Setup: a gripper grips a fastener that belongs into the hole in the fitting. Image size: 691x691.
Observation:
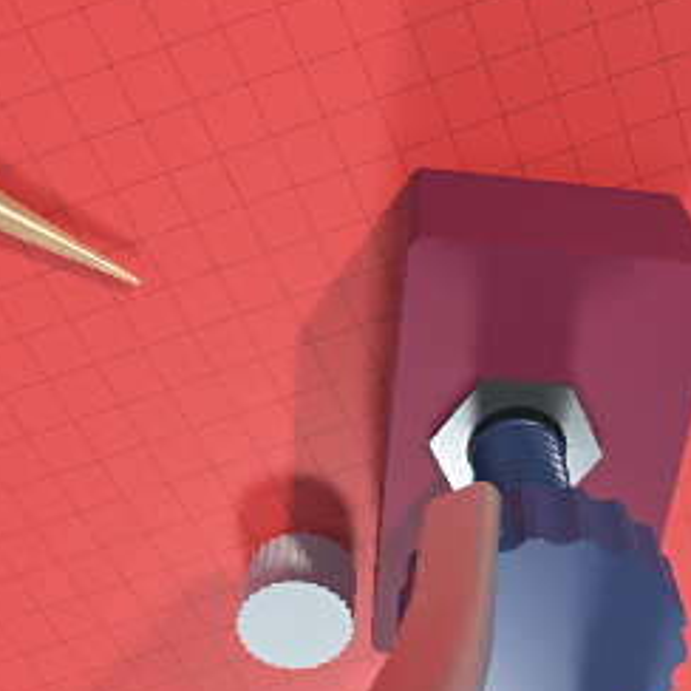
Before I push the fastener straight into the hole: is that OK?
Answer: Yes. It's lined up and straight, so slide it straight in.
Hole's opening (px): [516, 449]
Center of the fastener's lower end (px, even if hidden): [517, 456]
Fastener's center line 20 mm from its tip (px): [527, 529]
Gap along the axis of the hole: 2.0 mm
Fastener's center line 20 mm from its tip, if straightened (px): [527, 529]
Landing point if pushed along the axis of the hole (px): [516, 450]
